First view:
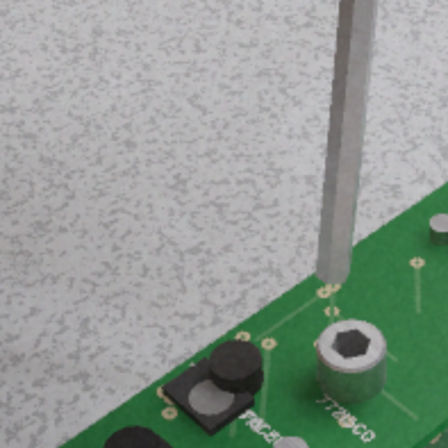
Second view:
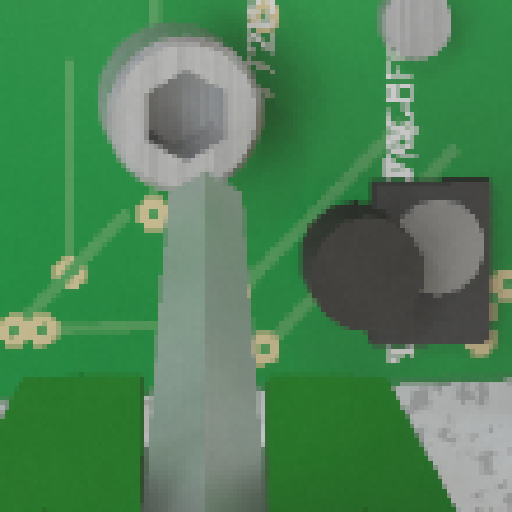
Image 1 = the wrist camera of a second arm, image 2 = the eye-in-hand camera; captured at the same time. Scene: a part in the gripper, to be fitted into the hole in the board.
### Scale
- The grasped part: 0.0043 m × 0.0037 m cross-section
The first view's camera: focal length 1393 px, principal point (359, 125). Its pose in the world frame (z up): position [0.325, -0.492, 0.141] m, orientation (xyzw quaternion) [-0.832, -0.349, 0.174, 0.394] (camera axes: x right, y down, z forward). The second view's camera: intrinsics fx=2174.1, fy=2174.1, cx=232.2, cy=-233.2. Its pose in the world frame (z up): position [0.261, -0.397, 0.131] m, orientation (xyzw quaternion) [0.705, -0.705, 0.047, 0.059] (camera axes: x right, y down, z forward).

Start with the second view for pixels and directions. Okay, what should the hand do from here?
Swing the part's tail end 8° right, pivoting on its tip. Move the part 3.2 mm up in the image. Then guide it straight in.
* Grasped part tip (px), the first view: (332, 275)
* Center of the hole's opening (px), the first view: (351, 343)
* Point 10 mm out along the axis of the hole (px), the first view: (349, 286)
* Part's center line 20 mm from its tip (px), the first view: (345, 138)
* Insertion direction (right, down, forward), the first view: [0.01, 0.78, 0.63]
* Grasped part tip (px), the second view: (205, 212)
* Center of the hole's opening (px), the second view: (186, 115)
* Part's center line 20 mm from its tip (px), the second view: (205, 318)
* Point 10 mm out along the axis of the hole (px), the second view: (211, 150)
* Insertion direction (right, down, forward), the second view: [-0.15, -0.02, 0.99]
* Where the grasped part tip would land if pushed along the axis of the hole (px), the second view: (181, 174)
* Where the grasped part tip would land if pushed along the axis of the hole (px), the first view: (334, 328)

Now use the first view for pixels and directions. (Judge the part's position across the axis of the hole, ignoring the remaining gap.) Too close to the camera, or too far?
Too far.

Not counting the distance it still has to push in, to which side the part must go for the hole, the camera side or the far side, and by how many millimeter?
To the camera side, 2.6 mm.
